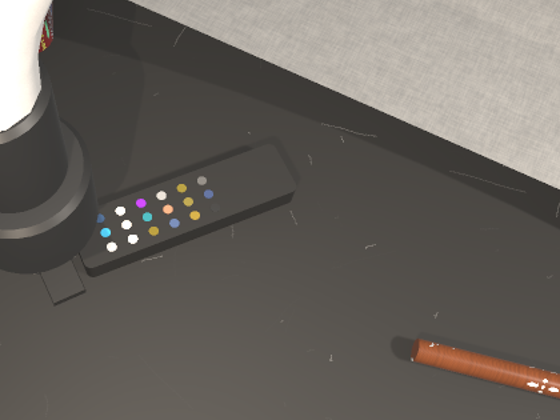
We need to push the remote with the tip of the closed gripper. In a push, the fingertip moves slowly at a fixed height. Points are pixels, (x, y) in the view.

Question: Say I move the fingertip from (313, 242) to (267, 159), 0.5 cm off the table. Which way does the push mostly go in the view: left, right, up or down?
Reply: up

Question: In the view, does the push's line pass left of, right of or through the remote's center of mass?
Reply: Right of it

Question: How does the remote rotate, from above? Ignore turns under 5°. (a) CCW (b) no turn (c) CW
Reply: a
